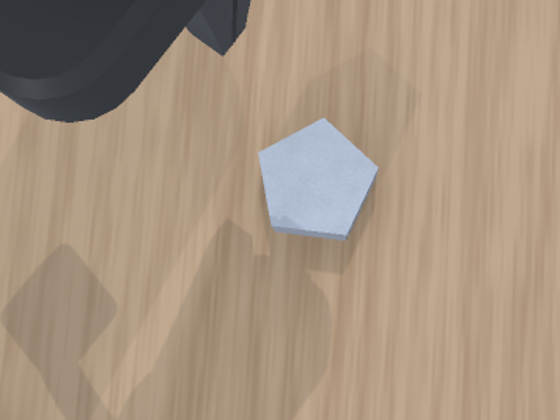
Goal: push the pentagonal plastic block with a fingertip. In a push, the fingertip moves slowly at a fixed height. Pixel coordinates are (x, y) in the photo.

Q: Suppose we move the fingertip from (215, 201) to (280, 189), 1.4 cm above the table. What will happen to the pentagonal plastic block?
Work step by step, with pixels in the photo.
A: In the photo, it goes mostly right.
The center of mass is at (316, 183).
The push's line passes through the center of mass.
Pushing right, through the center of mass, slides it with almost no turn.
Answer: It slides along with almost no turn.
